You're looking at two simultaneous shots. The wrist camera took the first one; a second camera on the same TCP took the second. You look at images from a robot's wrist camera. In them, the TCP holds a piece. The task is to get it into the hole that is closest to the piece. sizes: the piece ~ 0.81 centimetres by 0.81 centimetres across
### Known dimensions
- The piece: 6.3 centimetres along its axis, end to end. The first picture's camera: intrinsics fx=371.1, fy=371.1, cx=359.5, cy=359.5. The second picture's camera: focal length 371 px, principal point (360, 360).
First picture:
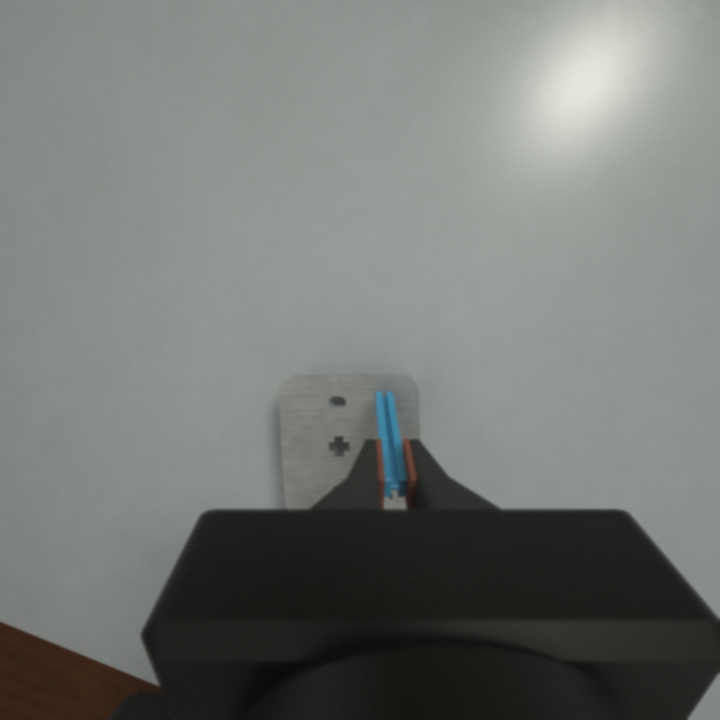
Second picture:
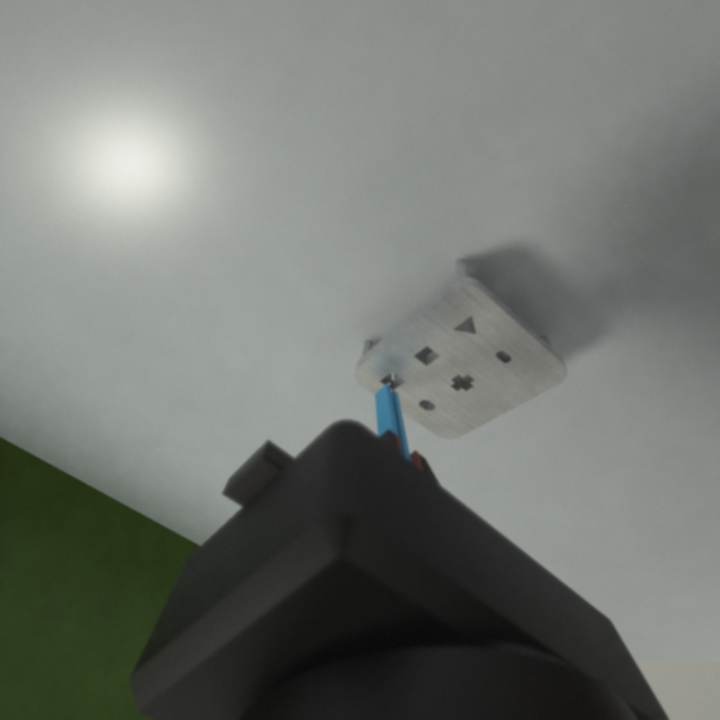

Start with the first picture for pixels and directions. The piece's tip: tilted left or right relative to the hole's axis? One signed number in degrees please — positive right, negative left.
-7

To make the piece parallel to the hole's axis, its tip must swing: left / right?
right

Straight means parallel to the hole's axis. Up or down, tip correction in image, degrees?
Down 18°

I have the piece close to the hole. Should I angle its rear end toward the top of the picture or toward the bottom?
Top

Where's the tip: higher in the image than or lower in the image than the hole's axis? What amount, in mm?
higher, 3.5 mm

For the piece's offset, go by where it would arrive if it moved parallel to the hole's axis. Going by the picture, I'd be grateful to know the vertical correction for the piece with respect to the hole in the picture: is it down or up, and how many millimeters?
Down, 3.5 mm

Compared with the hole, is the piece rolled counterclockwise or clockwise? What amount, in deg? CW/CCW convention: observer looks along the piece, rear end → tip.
clockwise, 3°

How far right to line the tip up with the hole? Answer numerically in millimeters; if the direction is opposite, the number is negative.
-0.3
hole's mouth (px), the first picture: (384, 402)
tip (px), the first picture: (384, 398)
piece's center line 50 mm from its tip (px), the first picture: (391, 464)
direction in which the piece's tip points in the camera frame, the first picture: [0.00, -0.40, 0.91]
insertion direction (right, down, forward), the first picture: [0.12, -0.10, 0.99]
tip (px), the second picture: (386, 393)
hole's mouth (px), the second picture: (392, 381)
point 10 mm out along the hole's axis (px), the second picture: (391, 396)
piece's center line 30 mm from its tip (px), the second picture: (391, 427)
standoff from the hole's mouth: 6.2 mm
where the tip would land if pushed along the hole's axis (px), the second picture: (387, 384)
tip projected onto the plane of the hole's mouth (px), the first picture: (384, 395)

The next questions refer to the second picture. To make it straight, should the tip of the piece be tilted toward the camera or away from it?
The tip should be tilted 18° toward the camera.

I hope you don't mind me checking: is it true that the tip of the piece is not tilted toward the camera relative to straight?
Yes
